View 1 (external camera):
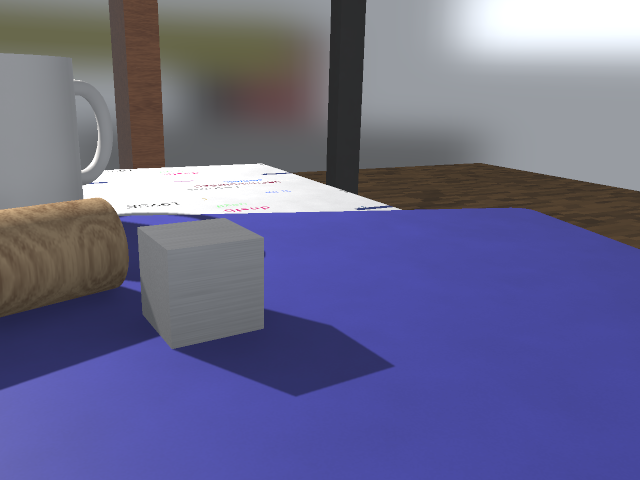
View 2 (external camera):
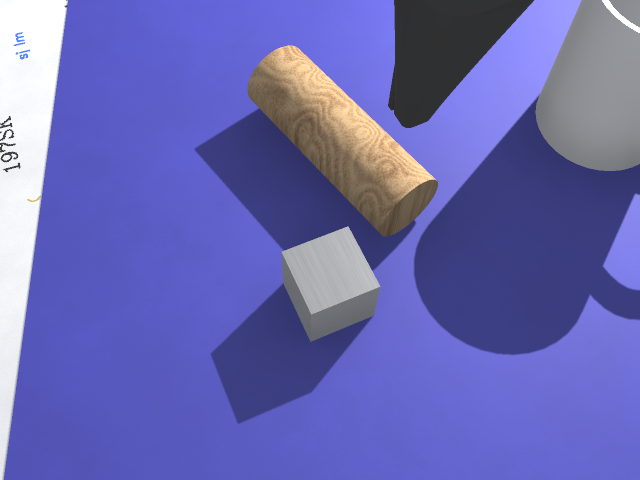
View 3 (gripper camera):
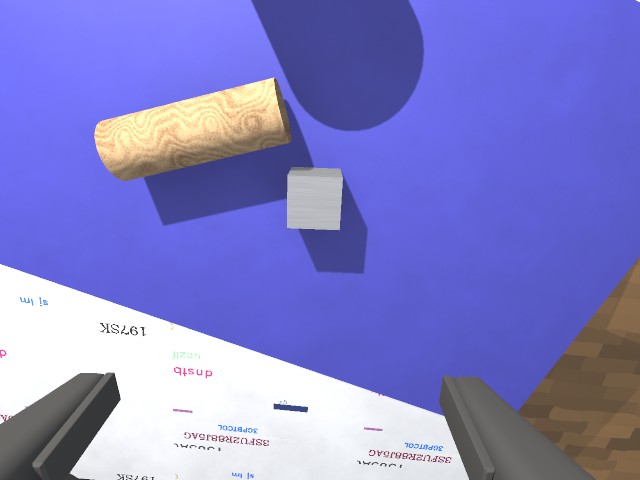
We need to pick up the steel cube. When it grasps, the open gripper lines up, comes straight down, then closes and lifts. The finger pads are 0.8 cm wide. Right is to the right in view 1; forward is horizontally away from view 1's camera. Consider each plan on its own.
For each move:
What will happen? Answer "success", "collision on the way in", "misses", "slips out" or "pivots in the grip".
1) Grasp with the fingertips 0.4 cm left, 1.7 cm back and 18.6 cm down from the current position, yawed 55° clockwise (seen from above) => slips out
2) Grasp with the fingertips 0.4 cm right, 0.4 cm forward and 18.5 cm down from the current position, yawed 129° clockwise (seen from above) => success
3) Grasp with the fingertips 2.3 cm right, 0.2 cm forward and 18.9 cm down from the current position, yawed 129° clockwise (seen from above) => slips out
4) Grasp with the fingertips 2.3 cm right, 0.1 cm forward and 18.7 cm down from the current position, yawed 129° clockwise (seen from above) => slips out
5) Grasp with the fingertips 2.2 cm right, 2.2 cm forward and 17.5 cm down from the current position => collision on the way in
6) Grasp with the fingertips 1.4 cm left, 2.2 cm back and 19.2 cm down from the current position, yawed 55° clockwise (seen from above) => collision on the way in
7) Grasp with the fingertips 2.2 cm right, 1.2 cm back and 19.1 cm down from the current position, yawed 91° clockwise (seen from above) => collision on the way in
